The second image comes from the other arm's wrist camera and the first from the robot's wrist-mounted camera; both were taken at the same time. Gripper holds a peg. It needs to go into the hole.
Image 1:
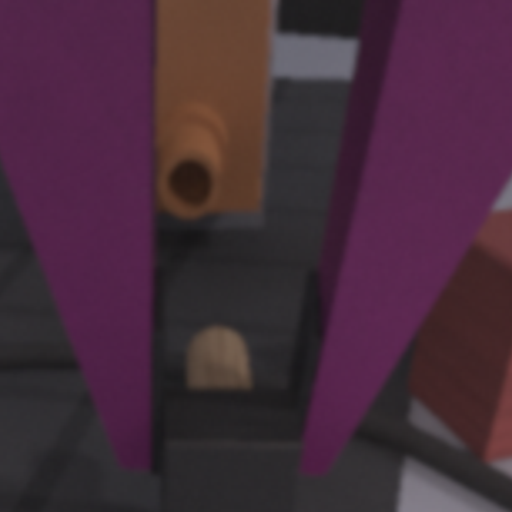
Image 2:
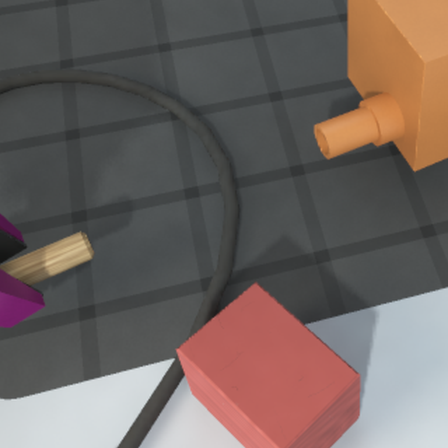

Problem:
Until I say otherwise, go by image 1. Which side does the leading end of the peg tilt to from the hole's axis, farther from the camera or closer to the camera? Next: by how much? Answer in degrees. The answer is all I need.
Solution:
closer, 1.4°

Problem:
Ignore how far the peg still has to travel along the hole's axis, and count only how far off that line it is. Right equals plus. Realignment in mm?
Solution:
-4.3 mm

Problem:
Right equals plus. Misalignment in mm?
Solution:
4.3 mm
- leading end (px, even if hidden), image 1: [216, 353]
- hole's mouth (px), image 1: [189, 185]
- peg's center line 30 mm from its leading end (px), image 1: [225, 466]
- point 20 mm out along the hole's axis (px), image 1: [188, 219]
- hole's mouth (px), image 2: [322, 142]
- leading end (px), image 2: [90, 243]
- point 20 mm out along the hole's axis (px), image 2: [265, 163]
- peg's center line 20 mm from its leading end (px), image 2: [19, 273]
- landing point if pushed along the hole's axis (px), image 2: [327, 151]
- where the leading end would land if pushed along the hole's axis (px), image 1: [211, 184]

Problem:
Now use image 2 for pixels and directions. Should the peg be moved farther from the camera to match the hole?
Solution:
Yes

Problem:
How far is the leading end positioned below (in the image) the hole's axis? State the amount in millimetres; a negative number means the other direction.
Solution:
3.4

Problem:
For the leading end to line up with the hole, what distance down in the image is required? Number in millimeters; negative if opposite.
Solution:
-3.4
